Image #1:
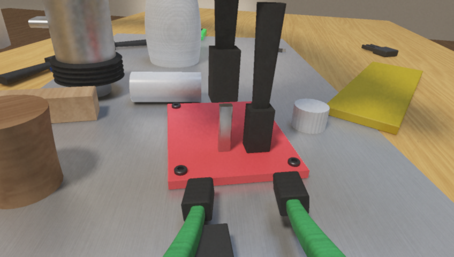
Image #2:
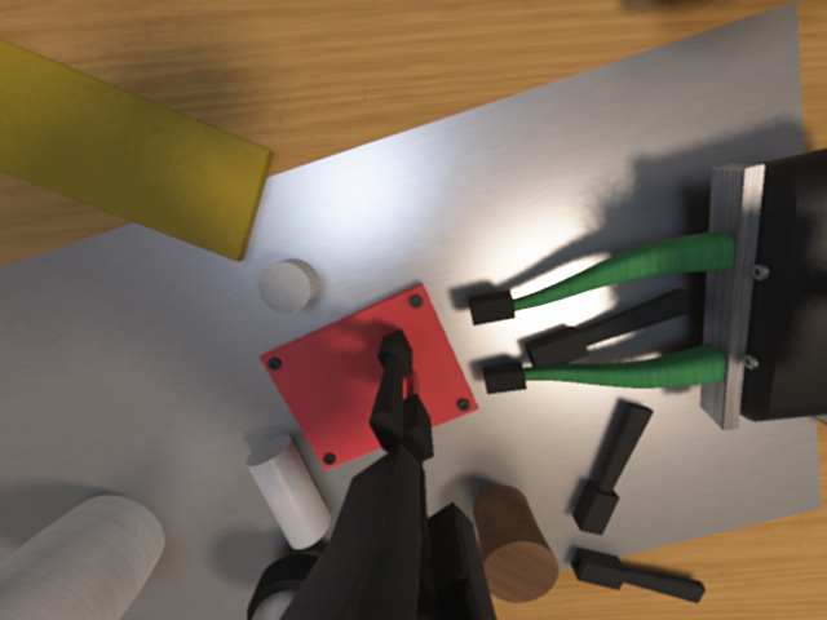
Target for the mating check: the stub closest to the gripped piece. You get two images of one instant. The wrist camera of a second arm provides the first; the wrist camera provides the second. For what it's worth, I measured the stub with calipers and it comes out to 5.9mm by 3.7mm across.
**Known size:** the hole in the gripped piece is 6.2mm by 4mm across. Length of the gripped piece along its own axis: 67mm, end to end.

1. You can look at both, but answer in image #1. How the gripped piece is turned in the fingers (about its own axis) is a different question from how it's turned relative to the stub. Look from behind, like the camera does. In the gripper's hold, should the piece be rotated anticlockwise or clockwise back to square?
It should be rotated anticlockwise by 12 degrees.
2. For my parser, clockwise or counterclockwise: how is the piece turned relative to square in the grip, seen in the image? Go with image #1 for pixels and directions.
clockwise
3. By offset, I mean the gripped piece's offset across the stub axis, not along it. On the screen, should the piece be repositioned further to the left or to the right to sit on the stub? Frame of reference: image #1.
It should be repositioned further to the right.
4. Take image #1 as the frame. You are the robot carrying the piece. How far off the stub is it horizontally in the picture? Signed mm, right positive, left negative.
-1.6 mm
